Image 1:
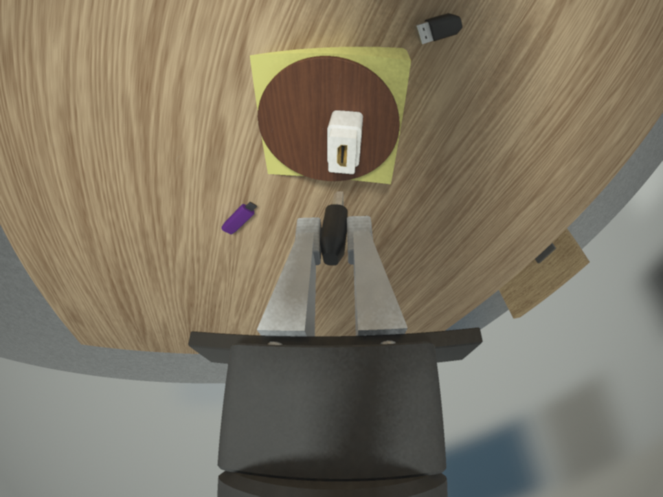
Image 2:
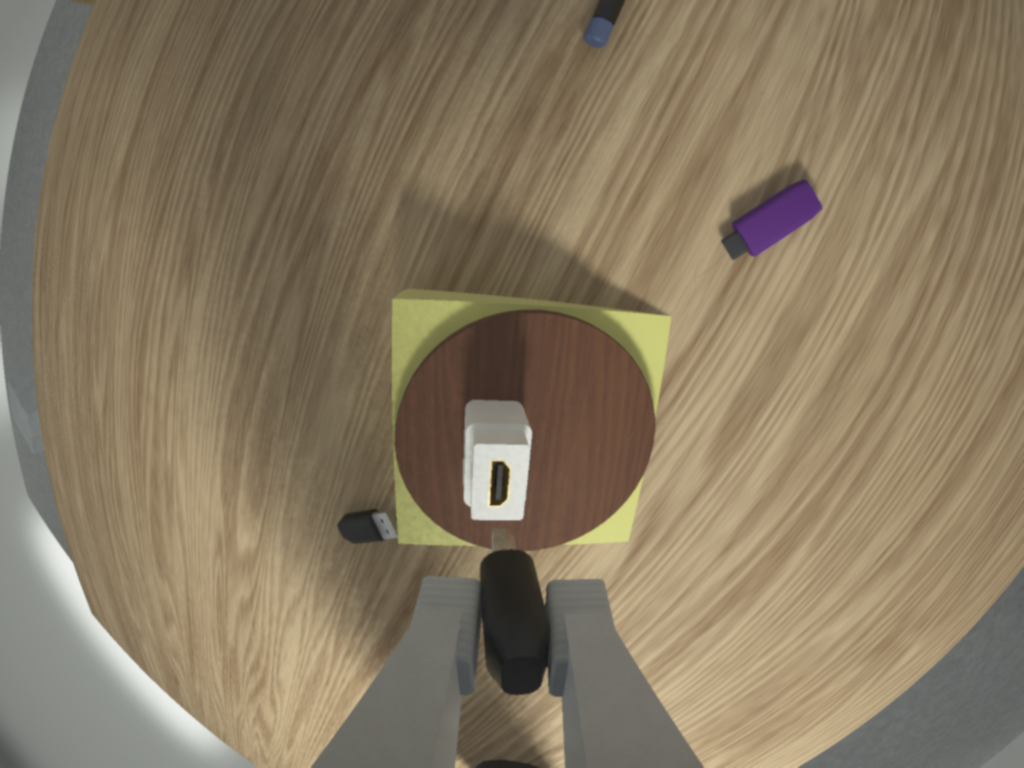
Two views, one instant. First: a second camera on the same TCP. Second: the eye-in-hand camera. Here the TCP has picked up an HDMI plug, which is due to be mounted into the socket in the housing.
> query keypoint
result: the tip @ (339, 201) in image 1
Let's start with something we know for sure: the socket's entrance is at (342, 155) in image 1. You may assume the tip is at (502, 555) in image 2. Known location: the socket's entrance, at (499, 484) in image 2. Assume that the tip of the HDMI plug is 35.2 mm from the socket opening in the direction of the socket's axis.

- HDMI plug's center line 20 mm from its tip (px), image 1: (334, 233)
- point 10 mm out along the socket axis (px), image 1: (340, 165)
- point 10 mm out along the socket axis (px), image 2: (502, 503)
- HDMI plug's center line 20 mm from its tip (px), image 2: (512, 619)
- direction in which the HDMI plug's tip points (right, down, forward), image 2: [-0.10, -0.24, 0.97]
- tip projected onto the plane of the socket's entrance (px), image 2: (491, 475)
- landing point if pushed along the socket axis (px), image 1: (345, 160)
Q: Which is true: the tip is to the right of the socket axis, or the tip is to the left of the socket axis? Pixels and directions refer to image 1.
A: right
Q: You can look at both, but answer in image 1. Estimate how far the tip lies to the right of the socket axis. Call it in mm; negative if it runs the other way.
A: +2.6
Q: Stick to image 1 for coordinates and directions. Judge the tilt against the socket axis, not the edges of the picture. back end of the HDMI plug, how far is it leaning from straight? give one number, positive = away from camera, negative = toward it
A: +4°
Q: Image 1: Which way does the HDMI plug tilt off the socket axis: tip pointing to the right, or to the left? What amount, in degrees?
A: 1° left
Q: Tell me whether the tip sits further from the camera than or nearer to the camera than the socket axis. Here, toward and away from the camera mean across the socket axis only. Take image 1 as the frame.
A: further
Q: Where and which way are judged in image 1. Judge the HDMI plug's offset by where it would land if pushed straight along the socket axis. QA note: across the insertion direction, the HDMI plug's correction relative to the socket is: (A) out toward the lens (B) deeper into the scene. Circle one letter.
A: A
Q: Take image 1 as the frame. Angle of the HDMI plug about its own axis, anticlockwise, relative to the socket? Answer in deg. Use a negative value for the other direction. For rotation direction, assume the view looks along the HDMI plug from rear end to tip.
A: +3
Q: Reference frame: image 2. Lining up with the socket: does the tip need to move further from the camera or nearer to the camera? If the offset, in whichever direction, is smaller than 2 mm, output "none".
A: further
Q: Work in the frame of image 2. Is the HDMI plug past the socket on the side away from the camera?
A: No
